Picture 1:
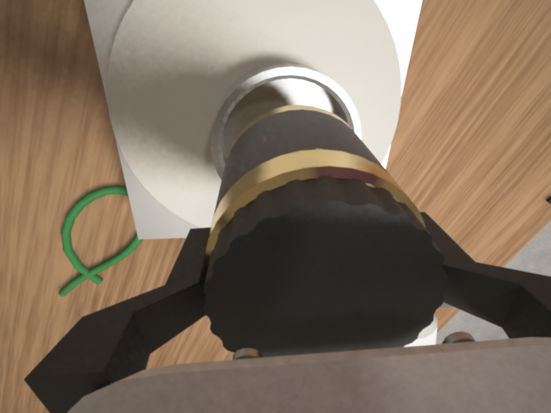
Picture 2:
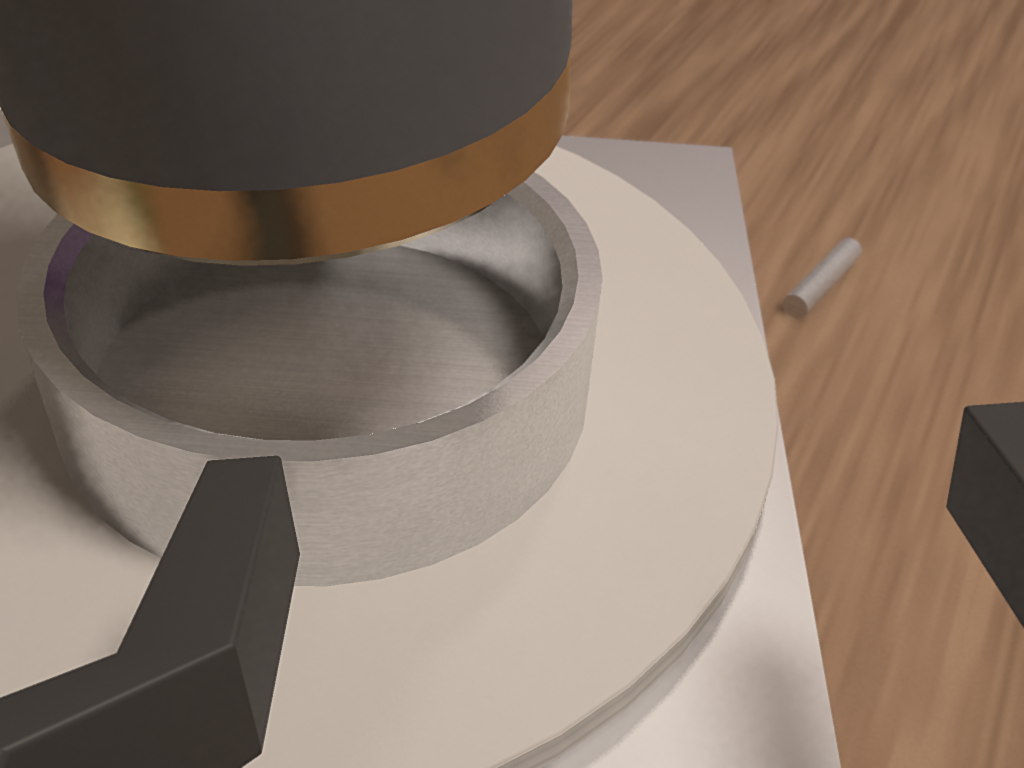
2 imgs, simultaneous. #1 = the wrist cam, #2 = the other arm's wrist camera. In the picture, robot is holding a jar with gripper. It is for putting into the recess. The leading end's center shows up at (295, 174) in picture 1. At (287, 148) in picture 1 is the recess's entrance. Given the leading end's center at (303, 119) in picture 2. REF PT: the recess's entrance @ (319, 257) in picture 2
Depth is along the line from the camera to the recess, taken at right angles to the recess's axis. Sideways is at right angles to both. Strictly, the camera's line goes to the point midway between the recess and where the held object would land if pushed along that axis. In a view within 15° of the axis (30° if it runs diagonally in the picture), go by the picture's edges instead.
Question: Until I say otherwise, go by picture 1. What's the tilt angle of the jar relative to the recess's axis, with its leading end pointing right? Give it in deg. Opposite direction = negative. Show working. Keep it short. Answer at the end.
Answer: Leading end at (295, 174)
50 mm back along its center line: (310, 240)
If it were straight, that would be at (319, 239)
The difference has a component of 8.6 px left
At about 3.12 px/mm, that's 8.6 / 3.12 = 2.8 mm
Its tail end leans asin(2.8 / 50) = 3° that way, so its leading end points right
Answer: +3

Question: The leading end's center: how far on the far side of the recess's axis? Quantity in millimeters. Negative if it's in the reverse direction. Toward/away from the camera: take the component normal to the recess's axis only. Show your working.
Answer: Picture 1: leading end at (295, 174), recess at (287, 148)
Picture 2: leading end at (303, 119), recess at (319, 257)
Let g be the gap along the axis, d the offset away from picture 1's camera, and s the offset to the right in picture 1
s ≈ -1.0 mm
In picture 1 it looks 12.0 mm out along the axis: 0.37 g + 0.93 d + 0.01 s = 12.0
In picture 2 it looks 16.3 mm out along the axis: 0.82 g - 0.57 d + 0.08 s = 16.3
Solving: g = 22.7 mm, d = 3.9 mm
Answer: +3.9
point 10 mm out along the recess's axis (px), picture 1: (290, 155)
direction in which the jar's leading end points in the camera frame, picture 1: [-0.04, -0.51, 0.86]
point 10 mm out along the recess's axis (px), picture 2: (313, 193)
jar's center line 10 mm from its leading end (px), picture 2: (290, 39)
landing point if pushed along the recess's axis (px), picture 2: (317, 275)
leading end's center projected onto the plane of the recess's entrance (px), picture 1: (288, 156)
